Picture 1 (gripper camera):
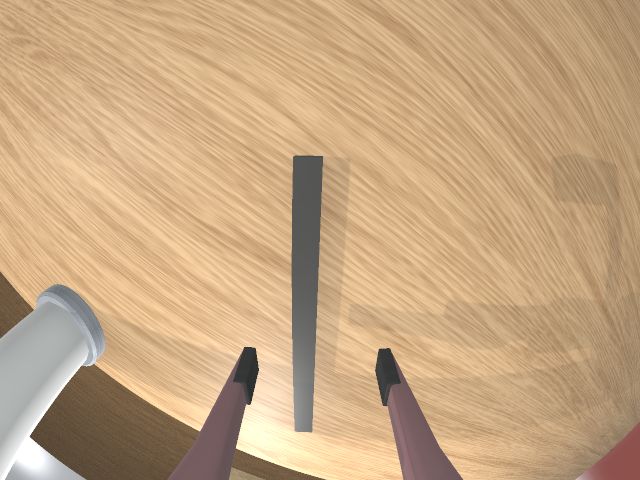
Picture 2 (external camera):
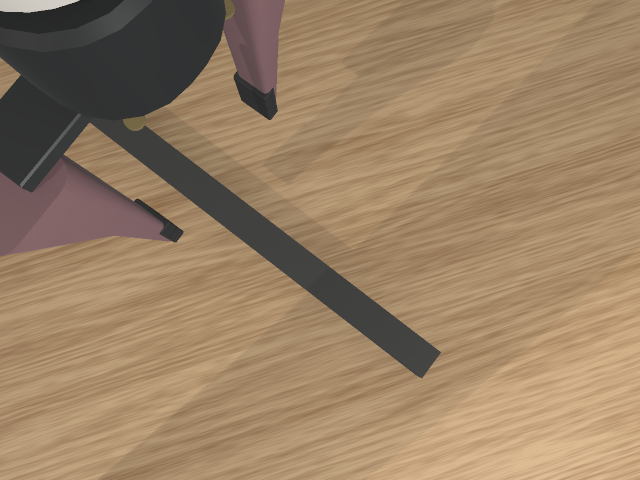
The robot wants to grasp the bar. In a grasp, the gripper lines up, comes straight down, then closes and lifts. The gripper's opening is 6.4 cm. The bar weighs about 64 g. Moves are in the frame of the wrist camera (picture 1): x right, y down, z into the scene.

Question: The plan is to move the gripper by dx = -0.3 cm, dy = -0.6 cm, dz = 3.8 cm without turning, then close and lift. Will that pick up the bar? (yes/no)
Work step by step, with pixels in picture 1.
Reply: Open fingertips: (264, 328) and (362, 329)
Their height above the table: 2.6 cm
Way in: clear.
Between the pads: nothing. They close 0.8 cm short of it.
Answer: no
